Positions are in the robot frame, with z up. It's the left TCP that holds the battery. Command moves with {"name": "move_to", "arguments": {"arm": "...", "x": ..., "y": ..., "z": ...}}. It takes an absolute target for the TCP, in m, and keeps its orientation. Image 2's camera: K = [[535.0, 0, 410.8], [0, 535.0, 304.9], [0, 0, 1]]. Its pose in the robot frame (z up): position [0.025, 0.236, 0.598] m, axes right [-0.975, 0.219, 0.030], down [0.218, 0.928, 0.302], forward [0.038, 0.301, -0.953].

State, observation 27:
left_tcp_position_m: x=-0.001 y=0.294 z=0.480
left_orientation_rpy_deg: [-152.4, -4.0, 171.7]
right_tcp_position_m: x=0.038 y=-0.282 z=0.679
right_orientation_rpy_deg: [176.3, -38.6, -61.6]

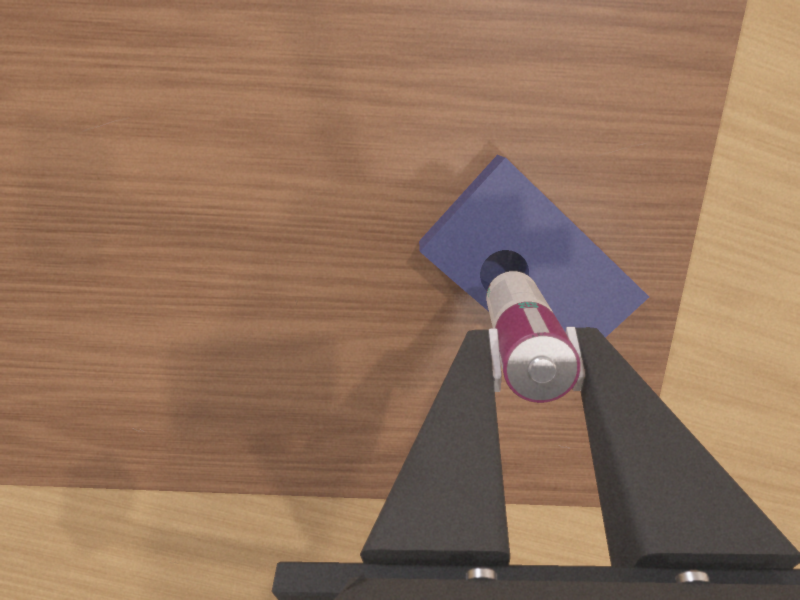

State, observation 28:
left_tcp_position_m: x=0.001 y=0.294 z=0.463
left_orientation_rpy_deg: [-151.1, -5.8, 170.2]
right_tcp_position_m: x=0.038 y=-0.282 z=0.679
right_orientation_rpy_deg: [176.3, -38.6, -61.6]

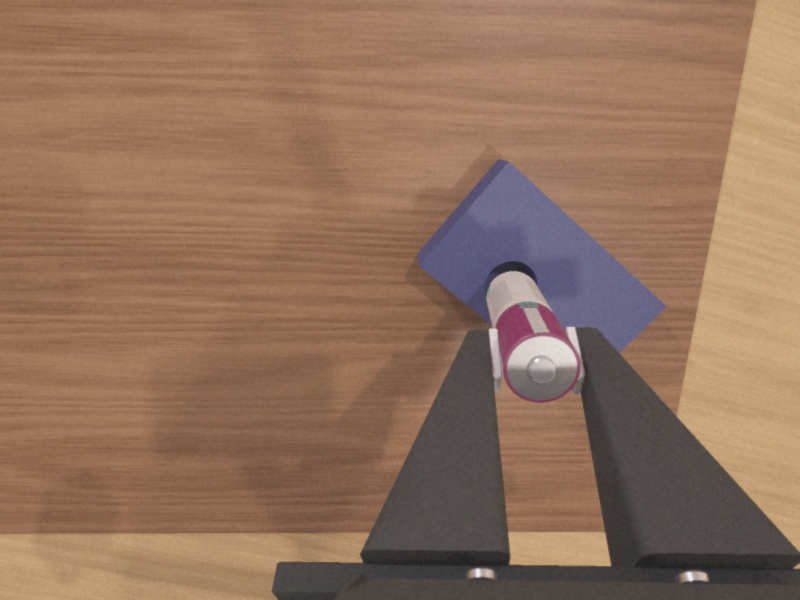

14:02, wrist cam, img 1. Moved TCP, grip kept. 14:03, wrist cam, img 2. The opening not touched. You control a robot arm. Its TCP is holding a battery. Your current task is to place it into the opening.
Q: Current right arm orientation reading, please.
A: [176.3, -38.6, -61.6]
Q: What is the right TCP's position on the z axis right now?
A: 0.679 m
